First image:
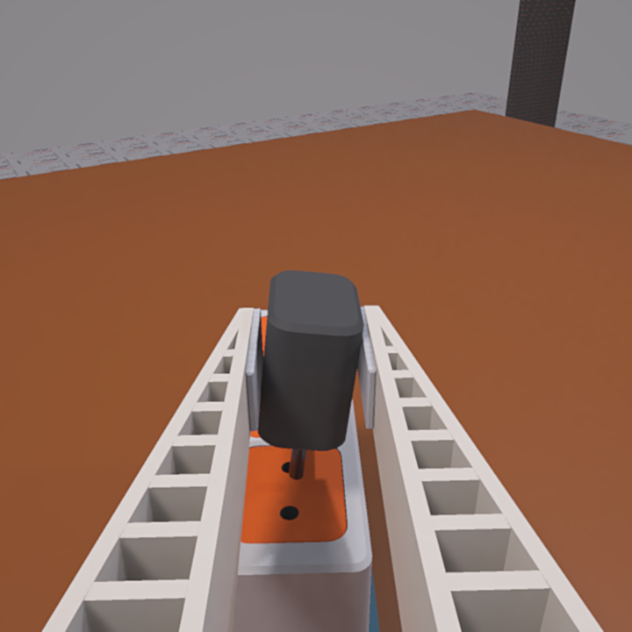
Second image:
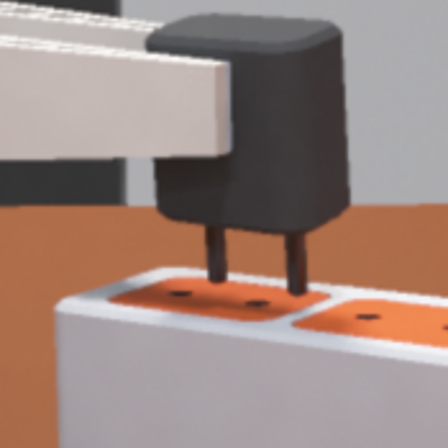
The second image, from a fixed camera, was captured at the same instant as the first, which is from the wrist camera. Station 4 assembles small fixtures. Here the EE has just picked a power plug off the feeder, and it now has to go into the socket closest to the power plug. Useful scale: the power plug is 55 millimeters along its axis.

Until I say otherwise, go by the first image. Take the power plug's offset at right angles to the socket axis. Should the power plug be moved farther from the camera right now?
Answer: No
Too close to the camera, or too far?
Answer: Too far.
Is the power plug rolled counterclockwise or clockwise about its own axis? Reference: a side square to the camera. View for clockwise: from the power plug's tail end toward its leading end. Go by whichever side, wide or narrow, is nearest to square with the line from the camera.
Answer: Counterclockwise
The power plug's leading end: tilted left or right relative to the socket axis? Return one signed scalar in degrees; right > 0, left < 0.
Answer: -7
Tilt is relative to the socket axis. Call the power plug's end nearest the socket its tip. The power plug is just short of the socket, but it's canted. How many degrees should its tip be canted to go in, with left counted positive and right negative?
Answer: -7°
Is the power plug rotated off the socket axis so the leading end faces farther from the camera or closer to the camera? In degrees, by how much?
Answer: Closer, 2°
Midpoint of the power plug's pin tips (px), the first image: (296, 455)
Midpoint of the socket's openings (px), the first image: (289, 489)
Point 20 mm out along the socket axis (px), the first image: (287, 436)
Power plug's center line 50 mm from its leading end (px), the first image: (313, 312)
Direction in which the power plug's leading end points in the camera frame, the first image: [-0.11, 0.89, 0.44]
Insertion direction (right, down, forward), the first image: [0.01, 0.88, 0.48]
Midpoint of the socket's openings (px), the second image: (218, 297)
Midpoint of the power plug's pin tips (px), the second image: (257, 287)
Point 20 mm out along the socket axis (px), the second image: (216, 203)
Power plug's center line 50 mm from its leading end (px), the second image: (243, 50)
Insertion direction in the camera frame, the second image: [0.03, 1.00, 0.08]
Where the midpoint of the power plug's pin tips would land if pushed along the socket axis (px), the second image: (257, 305)
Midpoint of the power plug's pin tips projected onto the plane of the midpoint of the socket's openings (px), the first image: (296, 464)
